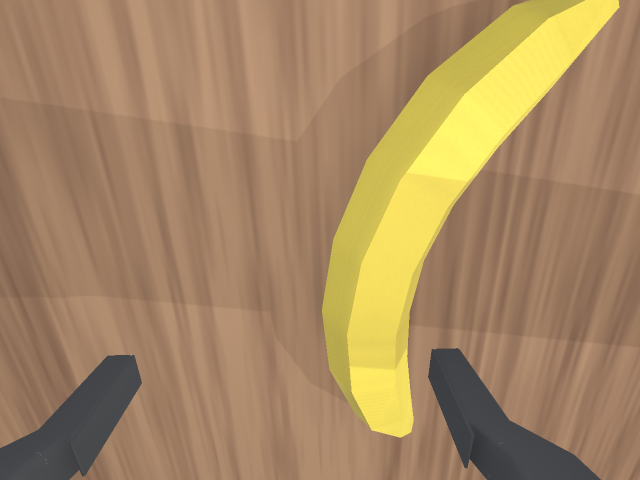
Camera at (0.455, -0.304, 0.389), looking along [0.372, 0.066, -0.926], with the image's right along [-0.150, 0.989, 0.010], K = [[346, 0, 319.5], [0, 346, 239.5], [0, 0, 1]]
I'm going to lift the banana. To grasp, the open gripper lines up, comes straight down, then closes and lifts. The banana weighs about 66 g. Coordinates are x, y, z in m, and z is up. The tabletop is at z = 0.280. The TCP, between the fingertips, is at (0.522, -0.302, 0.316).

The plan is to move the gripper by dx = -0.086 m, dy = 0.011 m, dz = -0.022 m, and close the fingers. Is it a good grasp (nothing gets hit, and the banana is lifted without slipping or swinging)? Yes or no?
No

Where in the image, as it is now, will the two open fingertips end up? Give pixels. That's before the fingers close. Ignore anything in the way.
(214, 22) and (544, 16)

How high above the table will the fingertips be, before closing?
0.014 m
